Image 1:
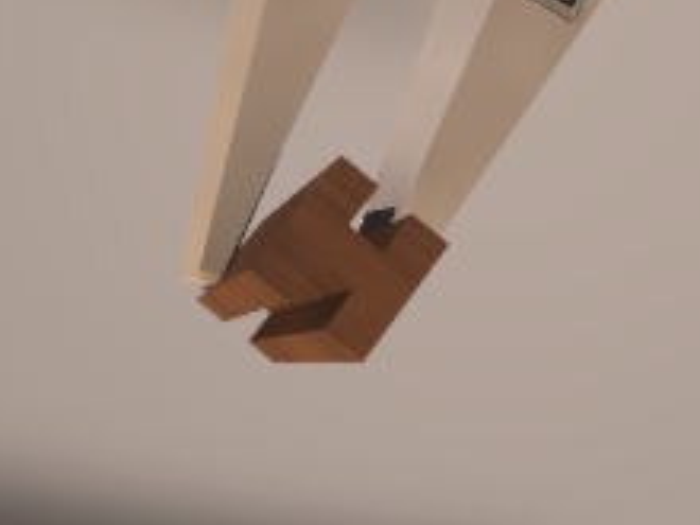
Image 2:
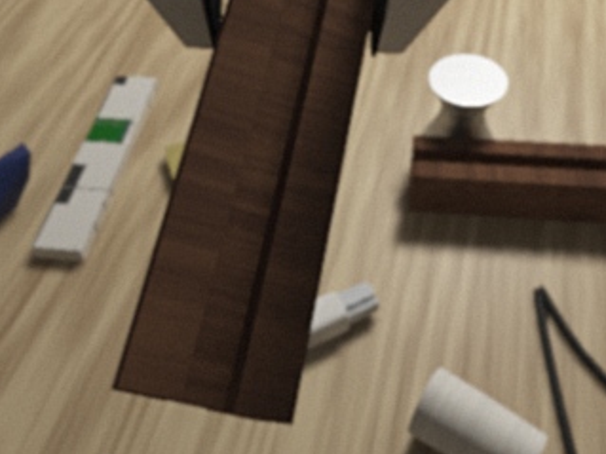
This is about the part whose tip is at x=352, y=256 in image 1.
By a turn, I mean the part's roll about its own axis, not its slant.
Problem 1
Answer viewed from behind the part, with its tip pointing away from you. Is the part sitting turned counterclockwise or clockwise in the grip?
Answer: Counterclockwise

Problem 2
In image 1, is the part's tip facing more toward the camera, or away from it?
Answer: Toward

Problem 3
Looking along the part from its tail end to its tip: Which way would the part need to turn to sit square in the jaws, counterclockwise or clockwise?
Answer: Clockwise

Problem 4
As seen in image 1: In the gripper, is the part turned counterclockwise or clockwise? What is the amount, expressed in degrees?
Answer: 16 degrees clockwise
